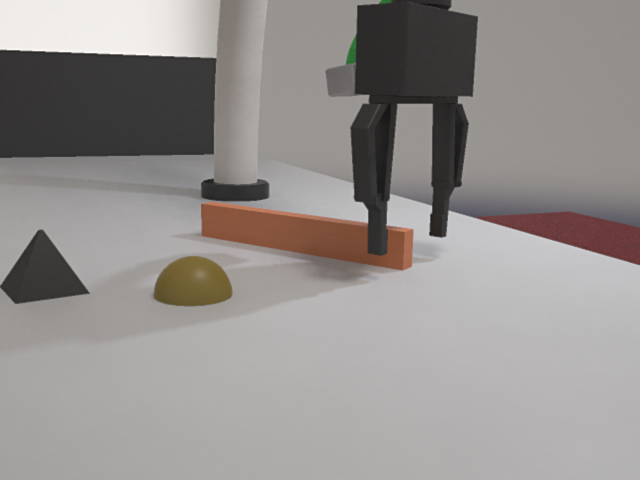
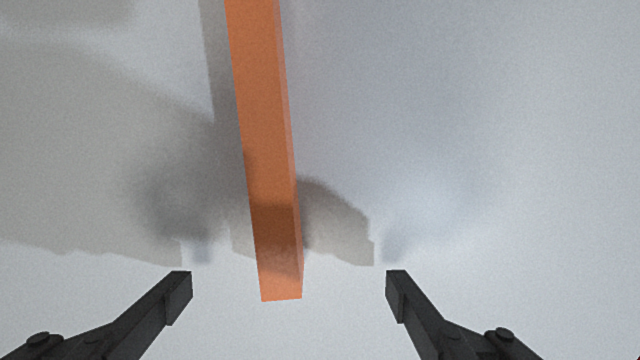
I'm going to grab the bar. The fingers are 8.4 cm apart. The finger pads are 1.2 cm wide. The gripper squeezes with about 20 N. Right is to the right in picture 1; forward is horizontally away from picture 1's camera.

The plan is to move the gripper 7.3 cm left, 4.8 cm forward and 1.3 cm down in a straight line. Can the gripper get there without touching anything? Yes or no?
Yes
